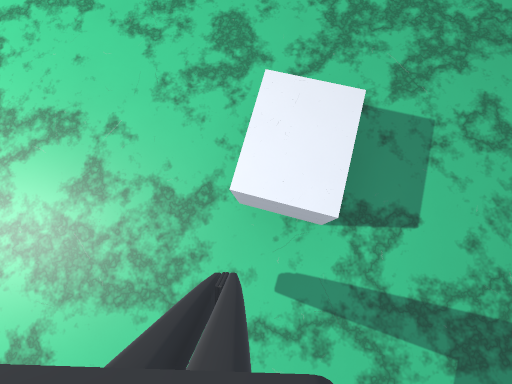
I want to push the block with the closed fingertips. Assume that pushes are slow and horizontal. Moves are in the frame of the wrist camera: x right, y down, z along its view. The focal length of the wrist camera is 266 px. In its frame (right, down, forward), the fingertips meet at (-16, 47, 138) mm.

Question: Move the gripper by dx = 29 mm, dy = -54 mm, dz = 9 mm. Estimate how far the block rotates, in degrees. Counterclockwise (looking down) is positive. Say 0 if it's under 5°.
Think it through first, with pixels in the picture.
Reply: The push goes from (225, 282) to (279, 178).
In the picture, it goes mostly up.
The center of mass is at (295, 153).
The push's line passes through the center of mass.
Pushing up, through the center of mass, slides it with almost no turn.
Answer: 0
